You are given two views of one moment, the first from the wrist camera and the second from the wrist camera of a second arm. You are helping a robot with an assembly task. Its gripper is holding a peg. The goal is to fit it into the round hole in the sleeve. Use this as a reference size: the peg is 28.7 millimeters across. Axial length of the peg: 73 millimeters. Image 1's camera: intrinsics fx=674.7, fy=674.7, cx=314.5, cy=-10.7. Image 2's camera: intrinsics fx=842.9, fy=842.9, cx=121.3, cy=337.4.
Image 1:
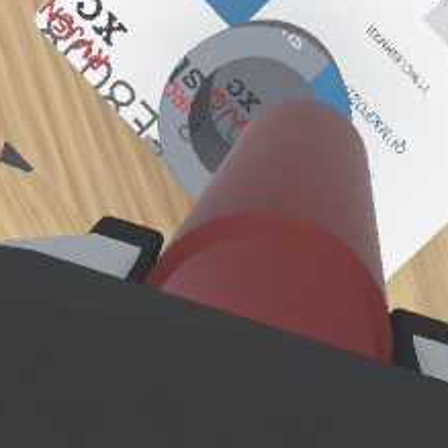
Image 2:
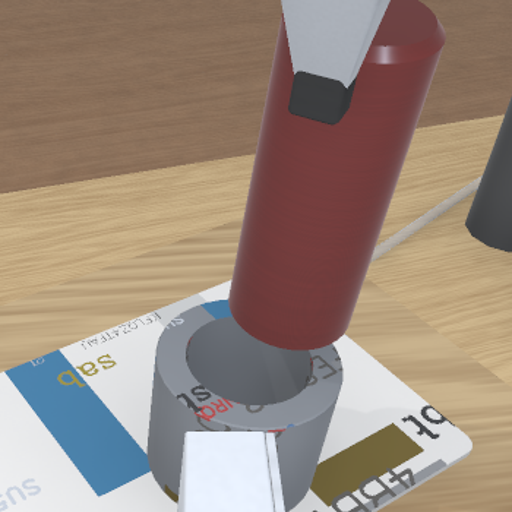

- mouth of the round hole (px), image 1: (255,123)
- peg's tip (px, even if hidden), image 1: (301,164)
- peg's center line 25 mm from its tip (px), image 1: (292,202)
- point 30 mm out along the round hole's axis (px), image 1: (241,155)
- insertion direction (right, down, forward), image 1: [-0.01, 0.00, 1.00]
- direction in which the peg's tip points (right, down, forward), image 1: [0.04, -0.02, 1.00]
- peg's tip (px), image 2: (287,312)
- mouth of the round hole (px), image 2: (249,358)
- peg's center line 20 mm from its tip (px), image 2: (304,246)
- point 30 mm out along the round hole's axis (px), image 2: (269,255)
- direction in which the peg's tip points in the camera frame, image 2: [-0.05, 0.70, 0.72]
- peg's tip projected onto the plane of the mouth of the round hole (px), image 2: (282,333)
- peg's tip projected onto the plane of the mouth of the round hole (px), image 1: (301,156)
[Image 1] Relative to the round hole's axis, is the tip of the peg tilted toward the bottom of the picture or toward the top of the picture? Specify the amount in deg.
1 deg up
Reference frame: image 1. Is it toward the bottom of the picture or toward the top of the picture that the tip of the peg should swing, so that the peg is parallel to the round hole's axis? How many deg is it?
1 deg down
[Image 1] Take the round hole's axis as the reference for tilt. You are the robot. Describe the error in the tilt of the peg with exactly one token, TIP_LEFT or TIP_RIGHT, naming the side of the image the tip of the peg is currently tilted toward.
TIP_RIGHT
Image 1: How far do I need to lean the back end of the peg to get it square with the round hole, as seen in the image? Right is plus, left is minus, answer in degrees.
3°
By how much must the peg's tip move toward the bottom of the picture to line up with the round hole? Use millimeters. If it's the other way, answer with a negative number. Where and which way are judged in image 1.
-7.4
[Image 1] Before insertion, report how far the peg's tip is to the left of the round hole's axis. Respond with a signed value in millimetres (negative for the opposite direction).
-10.4
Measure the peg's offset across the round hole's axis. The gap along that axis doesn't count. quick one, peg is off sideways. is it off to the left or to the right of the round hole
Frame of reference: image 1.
to the right
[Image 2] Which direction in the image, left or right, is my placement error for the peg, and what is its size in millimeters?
Right, 6.5 mm
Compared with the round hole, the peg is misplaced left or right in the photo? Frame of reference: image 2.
Right
